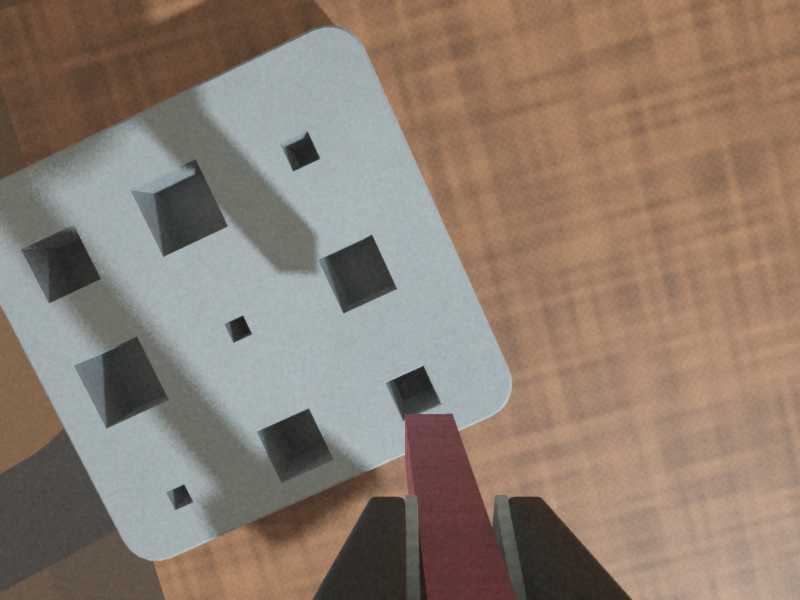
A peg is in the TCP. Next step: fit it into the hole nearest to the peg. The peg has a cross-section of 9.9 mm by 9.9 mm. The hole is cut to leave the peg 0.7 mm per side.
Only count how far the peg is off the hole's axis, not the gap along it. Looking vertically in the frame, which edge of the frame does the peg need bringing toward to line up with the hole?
The bottom edge

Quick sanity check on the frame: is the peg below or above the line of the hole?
Above

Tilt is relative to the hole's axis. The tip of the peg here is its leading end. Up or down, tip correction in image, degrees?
Down 2°

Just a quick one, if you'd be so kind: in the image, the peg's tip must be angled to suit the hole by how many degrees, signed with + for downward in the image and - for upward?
+2°

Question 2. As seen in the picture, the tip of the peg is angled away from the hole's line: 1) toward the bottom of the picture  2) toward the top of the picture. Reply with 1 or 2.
2

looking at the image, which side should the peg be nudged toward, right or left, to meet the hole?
left

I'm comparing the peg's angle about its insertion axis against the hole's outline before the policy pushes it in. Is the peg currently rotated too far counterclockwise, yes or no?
No.

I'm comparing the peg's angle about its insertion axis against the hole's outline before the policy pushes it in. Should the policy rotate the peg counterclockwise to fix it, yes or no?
Yes.

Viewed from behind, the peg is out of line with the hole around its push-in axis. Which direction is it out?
Clockwise

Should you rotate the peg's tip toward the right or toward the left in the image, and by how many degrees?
Toward the right, 2°

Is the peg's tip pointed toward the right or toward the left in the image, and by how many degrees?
Toward the left, 2°
